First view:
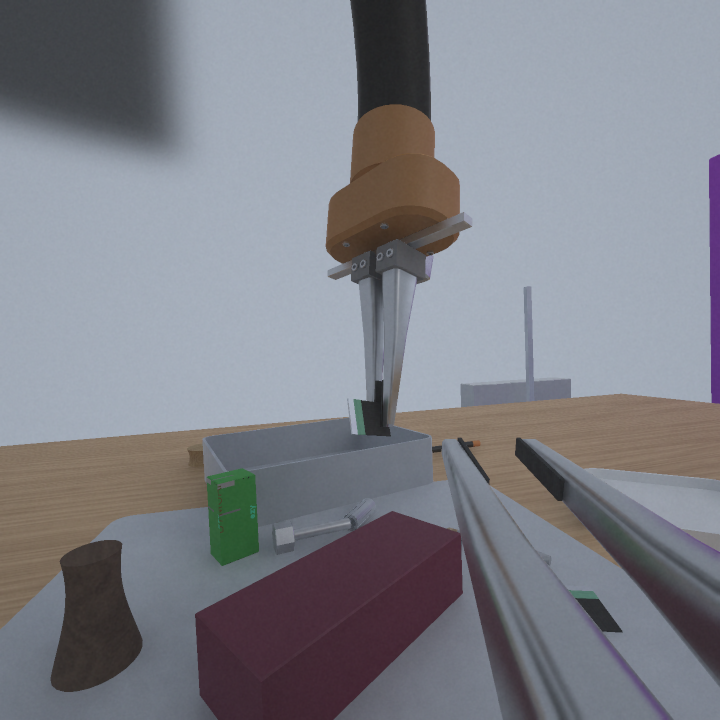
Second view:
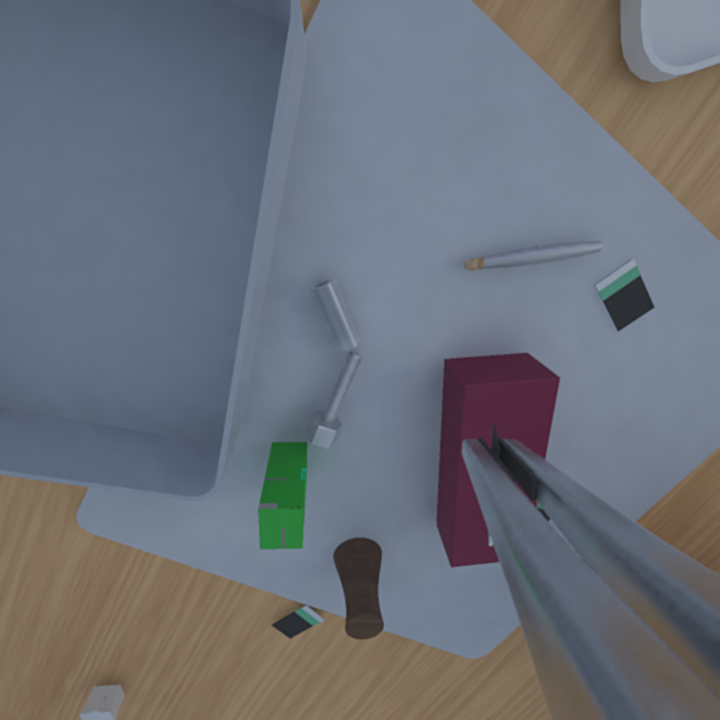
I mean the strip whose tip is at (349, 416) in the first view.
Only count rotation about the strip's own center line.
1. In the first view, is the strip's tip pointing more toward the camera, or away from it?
Toward
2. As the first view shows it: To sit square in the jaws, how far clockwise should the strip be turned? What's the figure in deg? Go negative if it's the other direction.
16
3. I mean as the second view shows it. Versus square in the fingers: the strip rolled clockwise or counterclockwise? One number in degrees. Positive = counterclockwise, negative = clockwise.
-16
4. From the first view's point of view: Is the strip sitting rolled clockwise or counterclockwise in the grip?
Counterclockwise
